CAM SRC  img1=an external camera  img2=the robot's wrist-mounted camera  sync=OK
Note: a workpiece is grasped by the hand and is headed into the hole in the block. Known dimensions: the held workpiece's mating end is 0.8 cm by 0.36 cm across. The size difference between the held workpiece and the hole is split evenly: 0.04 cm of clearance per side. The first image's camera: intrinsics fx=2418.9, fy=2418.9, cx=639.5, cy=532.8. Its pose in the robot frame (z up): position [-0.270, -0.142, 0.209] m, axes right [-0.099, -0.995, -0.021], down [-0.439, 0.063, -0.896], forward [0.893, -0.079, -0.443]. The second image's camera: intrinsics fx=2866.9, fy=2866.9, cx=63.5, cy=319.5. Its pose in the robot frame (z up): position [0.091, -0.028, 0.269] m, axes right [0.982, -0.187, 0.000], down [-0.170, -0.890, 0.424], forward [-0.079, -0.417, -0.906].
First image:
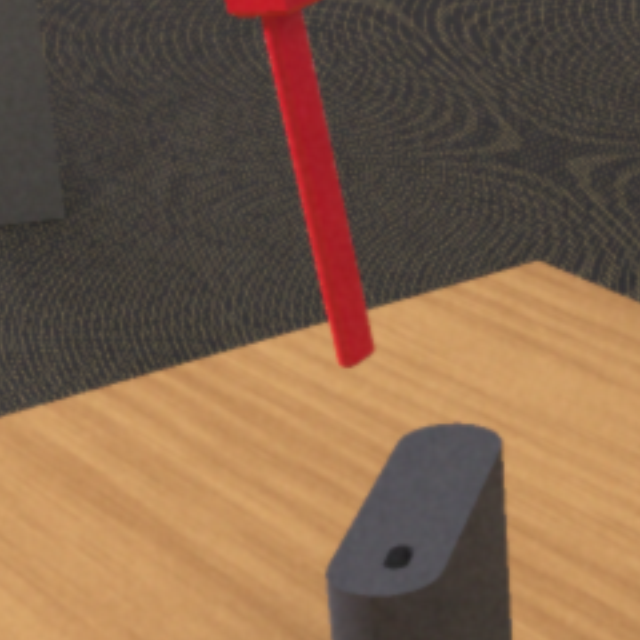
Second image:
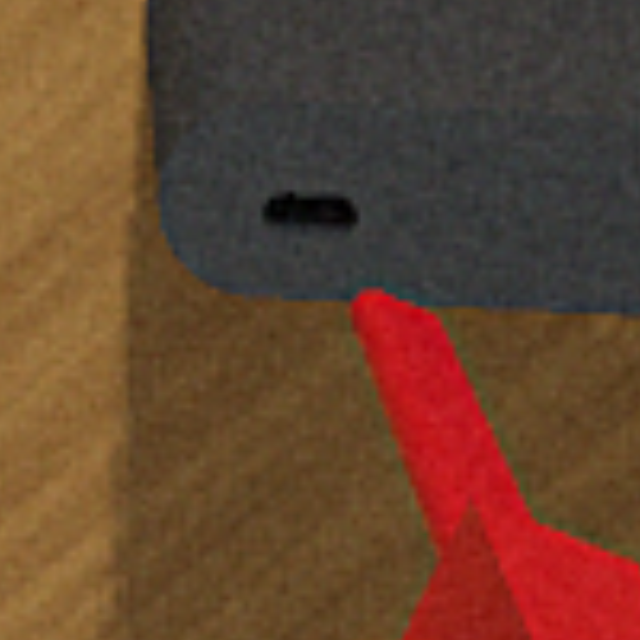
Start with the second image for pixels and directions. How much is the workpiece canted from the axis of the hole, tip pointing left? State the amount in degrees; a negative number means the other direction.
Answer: 3
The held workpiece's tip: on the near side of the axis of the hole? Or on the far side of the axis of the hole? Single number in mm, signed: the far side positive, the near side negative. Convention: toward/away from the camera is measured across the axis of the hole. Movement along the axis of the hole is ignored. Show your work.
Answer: The second image: tip at (395, 320), hole at (310, 216)
The first image: tip at (357, 360), hole at (399, 557)
Let g be the gap along the axis, d the offset away from the second image's camera, and s the offset to the right in the second image
s ≈ 5.2 mm
In the second image it looks 9.5 mm out along the axis: 0.4 g + 0.92 d - 0.02 s = 9.5
In the first image it looks 32.5 mm out along the axis: 0.89 g + 0.01 d + 0.45 s = 32.5
Solving: g = 33.9 mm, d = -4.3 mm
Final answer: -4.3
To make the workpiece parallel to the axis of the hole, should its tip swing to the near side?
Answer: Yes
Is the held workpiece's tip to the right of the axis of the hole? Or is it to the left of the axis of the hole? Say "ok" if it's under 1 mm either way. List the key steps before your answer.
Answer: Tip at (395, 320), hole at (310, 216)
Gap along the axis ≈ 33.8 mm
Pushed straight in, it lands at (356, 162)
Its miss has a component of 56.9 px right
Scale that way ≈ 11.0 px/mm
Offset = 56.9 / 11.0 = 5.2 mm
Final answer: Right
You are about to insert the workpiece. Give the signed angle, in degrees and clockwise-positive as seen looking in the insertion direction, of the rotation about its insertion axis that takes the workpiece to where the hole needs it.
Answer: -20°
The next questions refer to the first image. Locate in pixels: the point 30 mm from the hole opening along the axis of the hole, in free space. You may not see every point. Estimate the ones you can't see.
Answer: (387, 391)
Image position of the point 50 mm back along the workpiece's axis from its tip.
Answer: (291, 59)
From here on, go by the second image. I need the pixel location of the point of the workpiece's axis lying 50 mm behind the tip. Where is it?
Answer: (492, 553)
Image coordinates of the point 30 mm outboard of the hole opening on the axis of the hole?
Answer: (338, 359)
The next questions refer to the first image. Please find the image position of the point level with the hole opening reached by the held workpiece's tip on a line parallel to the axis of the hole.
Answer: (372, 545)
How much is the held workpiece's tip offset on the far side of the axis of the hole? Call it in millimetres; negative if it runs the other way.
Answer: 5.1
